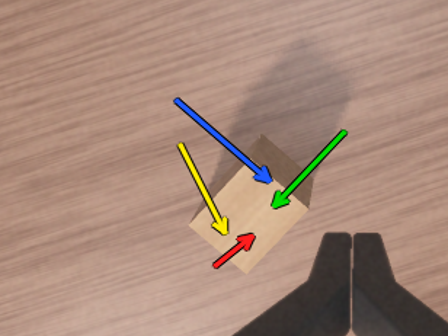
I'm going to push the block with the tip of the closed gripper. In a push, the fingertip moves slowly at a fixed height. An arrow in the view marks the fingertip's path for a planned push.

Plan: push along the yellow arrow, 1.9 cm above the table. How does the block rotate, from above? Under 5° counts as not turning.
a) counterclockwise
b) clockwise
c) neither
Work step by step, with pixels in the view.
The push goes from [180, 145] to [224, 232].
In the view, it goes mostly down.
The center of mass is at [254, 200].
The push's line passes left of the center of mass.
Pushing down, left of the center of mass, turns it counterclockwise.
Answer: a
